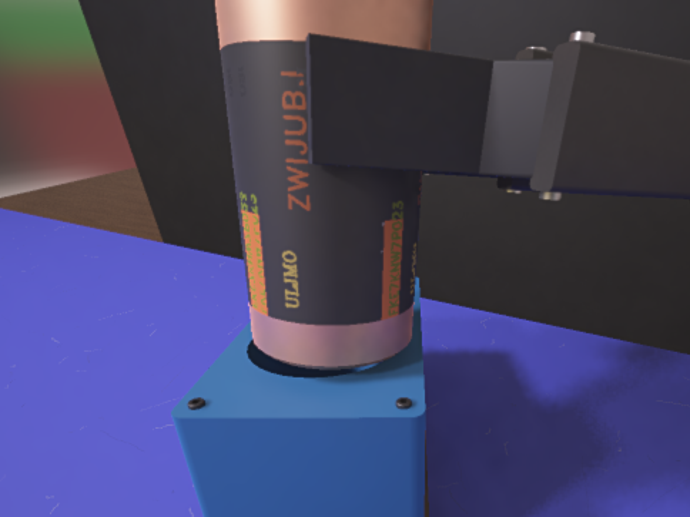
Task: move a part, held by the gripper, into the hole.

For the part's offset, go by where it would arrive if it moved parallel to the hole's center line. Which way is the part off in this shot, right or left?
It's off to the right.
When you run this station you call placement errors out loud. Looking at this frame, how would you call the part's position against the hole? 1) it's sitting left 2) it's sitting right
2
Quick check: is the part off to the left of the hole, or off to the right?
It's off to the right.
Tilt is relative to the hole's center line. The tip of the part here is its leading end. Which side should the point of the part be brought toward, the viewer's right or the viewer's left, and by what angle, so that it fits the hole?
The viewer's right, 4°
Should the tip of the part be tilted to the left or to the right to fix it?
The tip should be tilted to the right.
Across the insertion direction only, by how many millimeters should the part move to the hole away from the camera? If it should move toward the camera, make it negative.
+6 mm
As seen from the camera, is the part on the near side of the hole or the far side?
near
